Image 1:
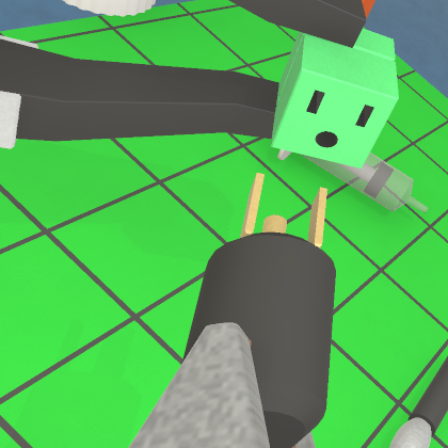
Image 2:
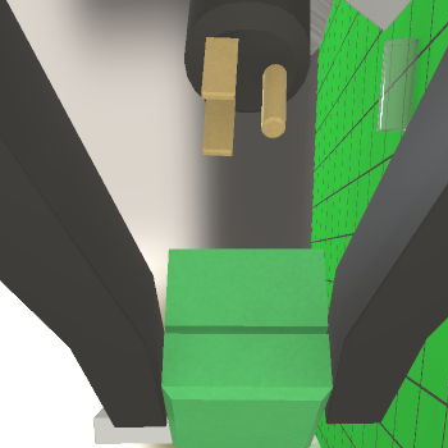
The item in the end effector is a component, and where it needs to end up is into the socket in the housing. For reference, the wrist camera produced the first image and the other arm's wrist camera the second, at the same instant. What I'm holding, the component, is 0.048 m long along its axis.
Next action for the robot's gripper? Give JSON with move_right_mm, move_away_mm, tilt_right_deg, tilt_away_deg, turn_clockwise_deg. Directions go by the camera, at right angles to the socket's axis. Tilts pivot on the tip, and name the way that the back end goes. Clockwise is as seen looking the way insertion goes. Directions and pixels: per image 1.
{"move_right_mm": 10.2, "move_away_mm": 2.8, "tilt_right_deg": 2, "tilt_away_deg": -2, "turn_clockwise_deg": 1}
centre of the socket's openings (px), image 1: [333, 123]
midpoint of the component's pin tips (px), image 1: [282, 203]
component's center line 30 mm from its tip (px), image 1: [262, 331]
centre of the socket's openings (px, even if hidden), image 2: [243, 291]
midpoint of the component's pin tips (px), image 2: [243, 128]
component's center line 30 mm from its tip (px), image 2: [249, 23]
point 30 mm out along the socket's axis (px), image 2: [242, 175]
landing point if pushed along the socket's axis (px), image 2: [244, 254]
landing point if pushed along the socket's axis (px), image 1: [292, 111]
